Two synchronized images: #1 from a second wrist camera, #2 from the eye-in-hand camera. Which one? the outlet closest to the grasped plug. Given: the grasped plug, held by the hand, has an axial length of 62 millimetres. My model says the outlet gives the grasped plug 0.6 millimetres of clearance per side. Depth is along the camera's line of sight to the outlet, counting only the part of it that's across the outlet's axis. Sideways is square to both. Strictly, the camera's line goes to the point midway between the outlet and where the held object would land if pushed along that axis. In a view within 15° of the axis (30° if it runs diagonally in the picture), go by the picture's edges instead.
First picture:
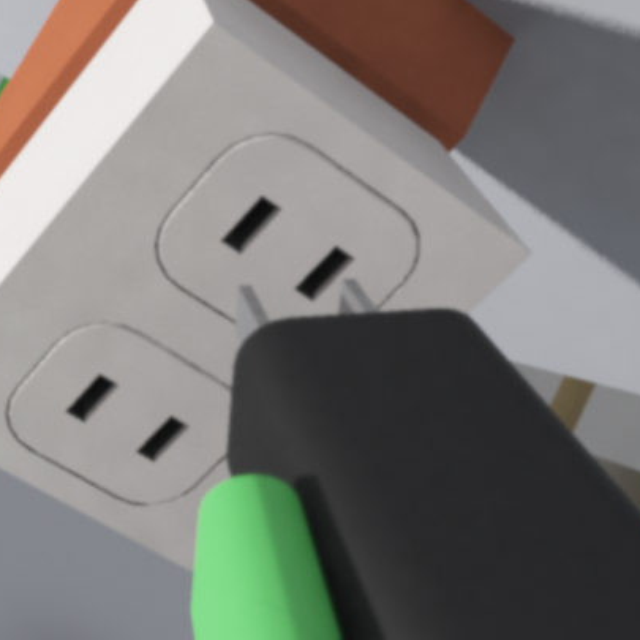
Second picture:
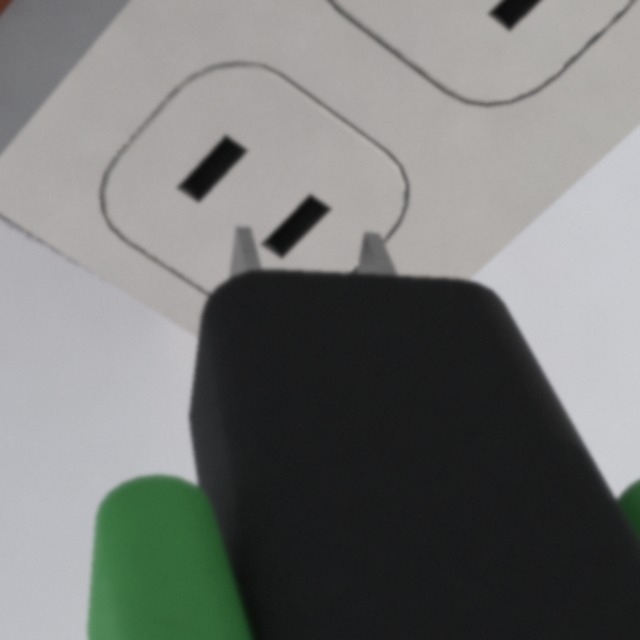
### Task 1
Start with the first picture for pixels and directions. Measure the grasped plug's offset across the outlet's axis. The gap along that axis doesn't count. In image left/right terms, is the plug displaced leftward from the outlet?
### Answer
Yes
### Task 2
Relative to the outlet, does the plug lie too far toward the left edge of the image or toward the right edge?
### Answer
It lies too far toward the left edge.
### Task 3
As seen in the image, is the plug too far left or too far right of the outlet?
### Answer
Too far left
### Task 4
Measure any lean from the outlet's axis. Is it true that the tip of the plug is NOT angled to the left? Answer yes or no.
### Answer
no
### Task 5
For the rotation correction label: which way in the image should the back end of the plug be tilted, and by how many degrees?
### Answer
Left, 6°
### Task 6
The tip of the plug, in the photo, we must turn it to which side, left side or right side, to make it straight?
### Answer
right
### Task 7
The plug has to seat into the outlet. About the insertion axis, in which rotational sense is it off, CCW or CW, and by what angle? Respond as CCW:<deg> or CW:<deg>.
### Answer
CCW:36
